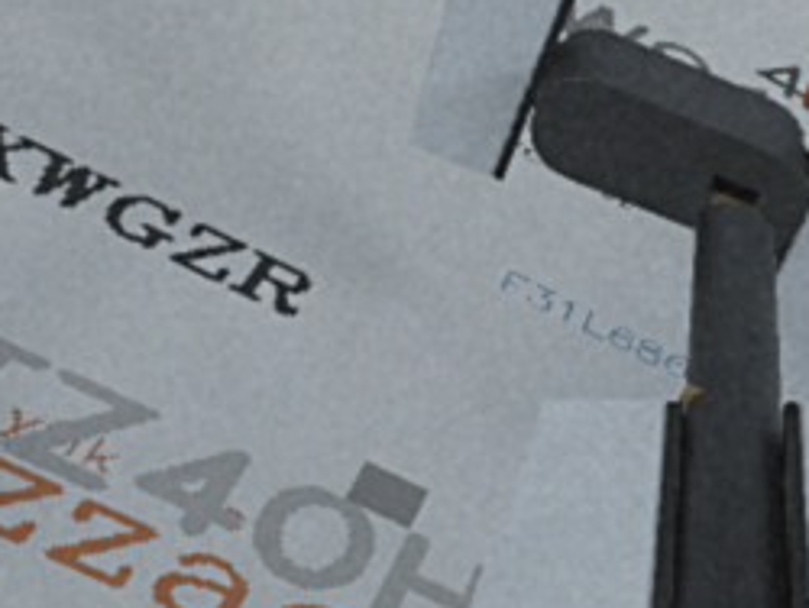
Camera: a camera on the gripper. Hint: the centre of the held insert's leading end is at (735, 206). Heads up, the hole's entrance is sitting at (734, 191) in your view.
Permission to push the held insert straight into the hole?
Yes. It's lined up and straight, so slide it straight in.

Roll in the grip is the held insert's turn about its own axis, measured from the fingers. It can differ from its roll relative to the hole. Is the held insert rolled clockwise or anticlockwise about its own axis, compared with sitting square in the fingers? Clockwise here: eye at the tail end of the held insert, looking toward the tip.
clockwise
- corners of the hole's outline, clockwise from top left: (715, 174), (759, 193), (753, 207), (708, 189)
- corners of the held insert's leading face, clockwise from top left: (717, 191), (758, 209), (753, 220), (711, 203)
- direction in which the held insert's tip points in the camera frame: [-0.02, -0.48, 0.88]
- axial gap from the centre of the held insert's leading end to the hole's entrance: 0.35 cm
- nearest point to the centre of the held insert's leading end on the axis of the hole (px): (734, 205)
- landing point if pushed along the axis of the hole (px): (735, 192)
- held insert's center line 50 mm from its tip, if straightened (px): (733, 480)
